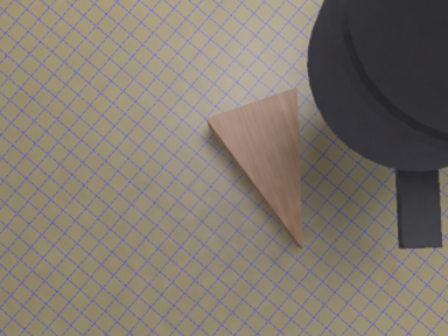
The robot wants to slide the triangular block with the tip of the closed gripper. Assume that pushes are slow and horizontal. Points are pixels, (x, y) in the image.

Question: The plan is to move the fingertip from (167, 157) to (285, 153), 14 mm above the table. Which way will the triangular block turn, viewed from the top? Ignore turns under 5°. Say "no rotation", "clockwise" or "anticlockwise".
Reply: clockwise
